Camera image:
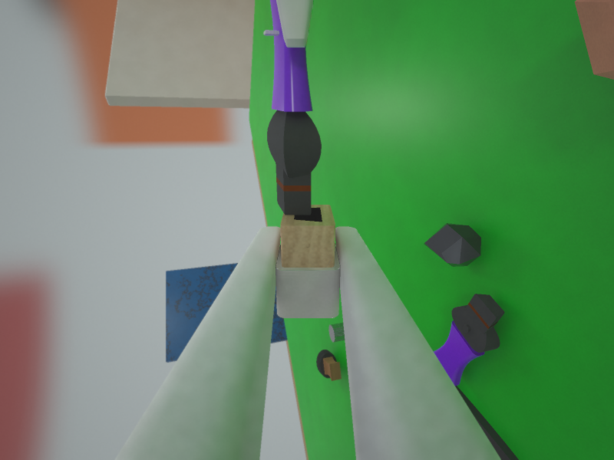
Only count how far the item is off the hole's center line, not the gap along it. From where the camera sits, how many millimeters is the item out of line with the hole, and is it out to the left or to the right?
4 mm, to the left
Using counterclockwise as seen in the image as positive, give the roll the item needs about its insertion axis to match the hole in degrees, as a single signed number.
-16
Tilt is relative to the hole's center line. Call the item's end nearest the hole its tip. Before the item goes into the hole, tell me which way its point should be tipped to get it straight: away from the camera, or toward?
Toward
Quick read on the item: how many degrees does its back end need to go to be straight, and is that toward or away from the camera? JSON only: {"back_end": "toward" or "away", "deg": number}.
{"back_end": "away", "deg": 4}
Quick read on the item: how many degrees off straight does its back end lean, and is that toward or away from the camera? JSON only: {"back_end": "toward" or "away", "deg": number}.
{"back_end": "toward", "deg": 4}
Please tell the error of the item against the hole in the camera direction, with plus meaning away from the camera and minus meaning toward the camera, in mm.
+2 mm
